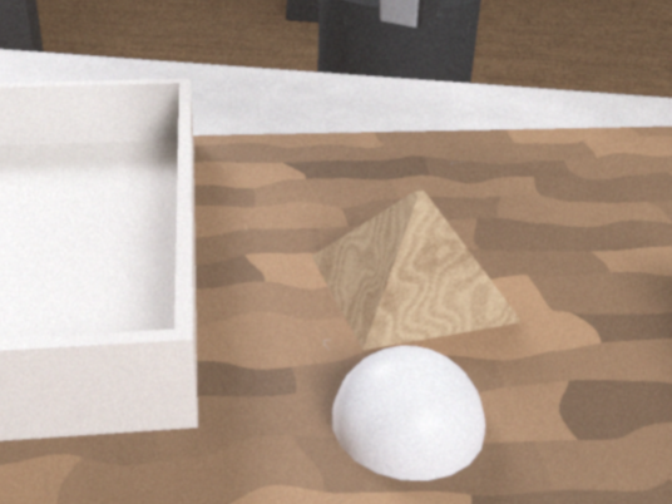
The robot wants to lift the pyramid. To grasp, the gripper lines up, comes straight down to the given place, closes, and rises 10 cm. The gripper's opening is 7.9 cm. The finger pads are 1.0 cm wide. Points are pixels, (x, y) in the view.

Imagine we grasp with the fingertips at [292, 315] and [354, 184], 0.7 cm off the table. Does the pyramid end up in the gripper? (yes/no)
no
